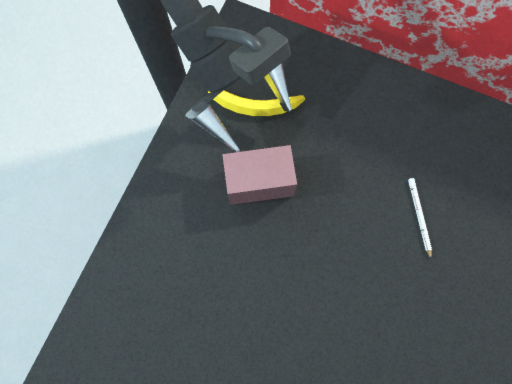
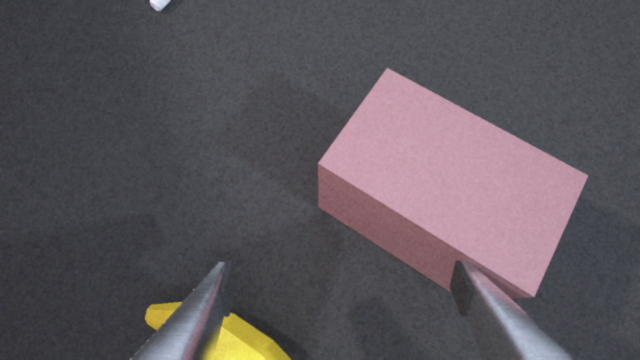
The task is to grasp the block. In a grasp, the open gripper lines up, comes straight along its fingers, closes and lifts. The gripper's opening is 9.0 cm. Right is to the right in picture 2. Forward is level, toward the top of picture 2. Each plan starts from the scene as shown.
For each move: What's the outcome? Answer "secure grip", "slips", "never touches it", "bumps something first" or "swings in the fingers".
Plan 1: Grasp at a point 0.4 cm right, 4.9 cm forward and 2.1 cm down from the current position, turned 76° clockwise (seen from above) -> slips
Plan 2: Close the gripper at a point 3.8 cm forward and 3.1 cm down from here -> bumps something first
